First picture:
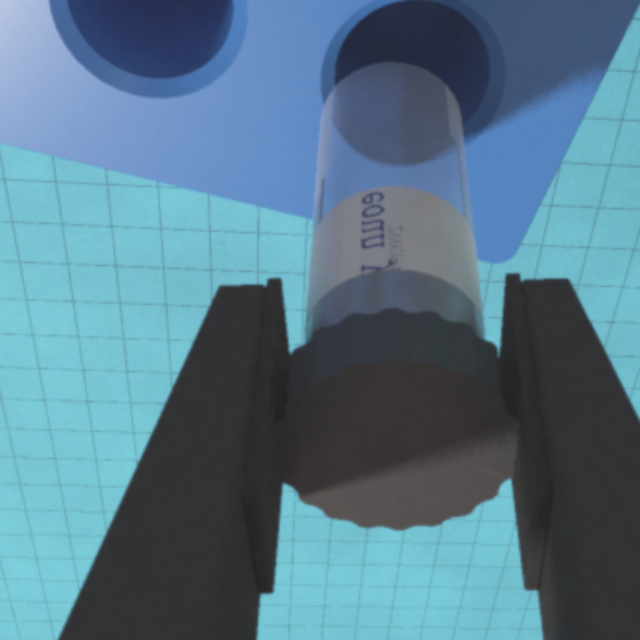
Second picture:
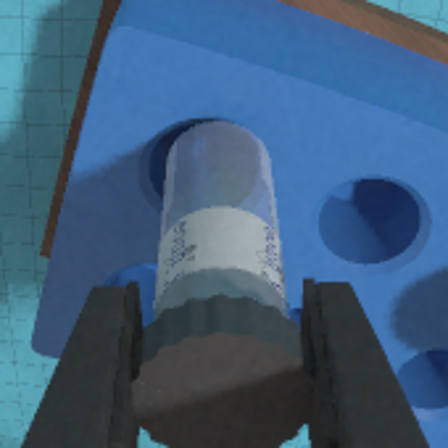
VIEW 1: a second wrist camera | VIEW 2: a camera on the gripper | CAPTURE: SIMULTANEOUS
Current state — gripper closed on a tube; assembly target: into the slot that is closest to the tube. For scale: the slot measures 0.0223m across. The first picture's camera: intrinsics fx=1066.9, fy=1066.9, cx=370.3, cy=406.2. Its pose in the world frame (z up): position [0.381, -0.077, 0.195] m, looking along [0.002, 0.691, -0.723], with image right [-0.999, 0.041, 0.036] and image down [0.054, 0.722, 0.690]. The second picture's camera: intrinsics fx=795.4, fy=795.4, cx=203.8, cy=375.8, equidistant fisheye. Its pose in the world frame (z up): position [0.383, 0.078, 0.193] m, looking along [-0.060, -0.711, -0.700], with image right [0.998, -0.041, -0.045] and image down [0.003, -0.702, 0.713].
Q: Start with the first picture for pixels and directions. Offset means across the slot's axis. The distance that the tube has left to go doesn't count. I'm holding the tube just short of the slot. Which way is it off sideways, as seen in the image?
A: Left.

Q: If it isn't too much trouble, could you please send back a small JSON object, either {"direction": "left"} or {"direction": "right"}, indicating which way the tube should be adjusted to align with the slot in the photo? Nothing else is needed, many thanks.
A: {"direction": "right"}

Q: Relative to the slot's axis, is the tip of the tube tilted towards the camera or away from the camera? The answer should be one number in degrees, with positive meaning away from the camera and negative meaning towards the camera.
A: -1

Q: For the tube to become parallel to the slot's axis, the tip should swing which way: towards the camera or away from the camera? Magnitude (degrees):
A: away, 1°

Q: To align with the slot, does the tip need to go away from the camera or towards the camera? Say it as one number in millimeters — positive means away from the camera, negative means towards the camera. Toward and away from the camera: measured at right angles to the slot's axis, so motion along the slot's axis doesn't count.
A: -4

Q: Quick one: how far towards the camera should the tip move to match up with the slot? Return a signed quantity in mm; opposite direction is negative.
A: 4

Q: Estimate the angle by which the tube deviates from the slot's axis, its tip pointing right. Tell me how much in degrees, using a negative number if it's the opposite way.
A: 2

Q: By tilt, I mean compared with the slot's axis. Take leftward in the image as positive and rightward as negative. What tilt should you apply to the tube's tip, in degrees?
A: 2°
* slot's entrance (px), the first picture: (413, 82)
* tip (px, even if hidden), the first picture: (390, 124)
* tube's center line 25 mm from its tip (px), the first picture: (392, 226)
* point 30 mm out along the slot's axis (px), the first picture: (429, 198)
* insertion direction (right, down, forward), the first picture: [-0.04, -0.69, 0.72]
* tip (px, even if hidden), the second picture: (218, 164)
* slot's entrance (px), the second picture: (202, 175)
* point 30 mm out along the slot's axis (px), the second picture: (194, 265)
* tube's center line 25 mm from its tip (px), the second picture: (219, 236)
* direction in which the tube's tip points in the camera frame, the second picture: [0.00, -0.70, 0.71]
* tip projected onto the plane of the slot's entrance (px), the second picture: (218, 156)
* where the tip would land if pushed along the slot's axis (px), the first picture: (389, 113)

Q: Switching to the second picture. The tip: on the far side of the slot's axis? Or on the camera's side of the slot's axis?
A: camera's side
